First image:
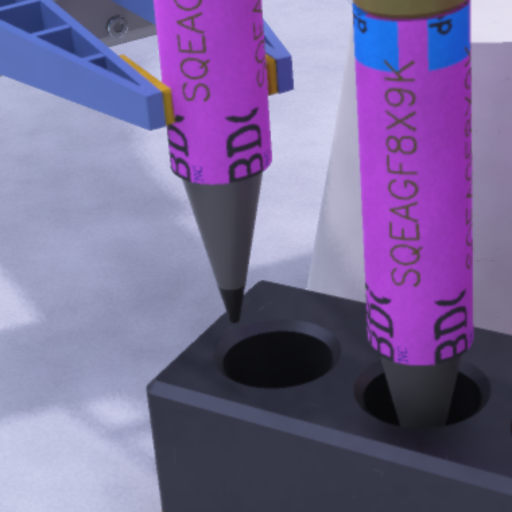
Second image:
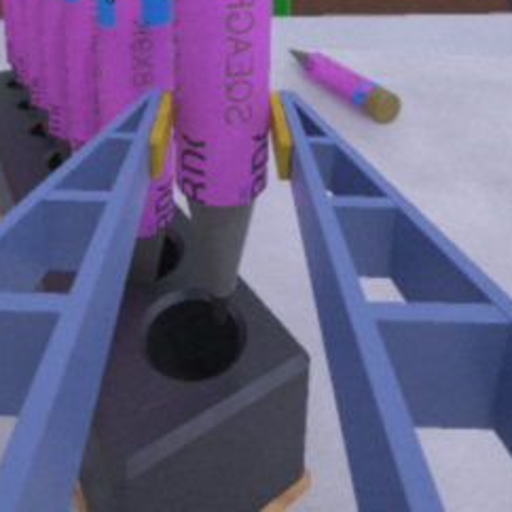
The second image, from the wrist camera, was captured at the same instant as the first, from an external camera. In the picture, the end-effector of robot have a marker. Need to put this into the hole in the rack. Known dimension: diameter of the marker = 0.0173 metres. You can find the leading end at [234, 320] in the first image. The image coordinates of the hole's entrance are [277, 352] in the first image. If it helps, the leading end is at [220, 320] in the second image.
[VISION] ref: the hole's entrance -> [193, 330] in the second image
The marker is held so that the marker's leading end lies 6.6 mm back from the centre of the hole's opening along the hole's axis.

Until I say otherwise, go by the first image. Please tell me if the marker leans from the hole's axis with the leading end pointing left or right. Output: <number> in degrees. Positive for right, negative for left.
0
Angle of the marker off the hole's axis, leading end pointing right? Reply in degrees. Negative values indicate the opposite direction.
0
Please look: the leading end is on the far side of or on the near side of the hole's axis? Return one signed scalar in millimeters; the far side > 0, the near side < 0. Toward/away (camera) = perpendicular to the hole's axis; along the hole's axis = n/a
1.4
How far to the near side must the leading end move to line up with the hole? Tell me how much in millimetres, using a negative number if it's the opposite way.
1.4
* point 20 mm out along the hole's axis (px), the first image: [269, 255]
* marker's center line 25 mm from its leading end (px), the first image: [224, 196]
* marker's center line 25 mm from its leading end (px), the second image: [221, 208]
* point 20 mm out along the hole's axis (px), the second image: [193, 246]
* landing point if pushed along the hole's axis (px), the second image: [220, 348]
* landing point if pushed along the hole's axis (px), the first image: [237, 352]
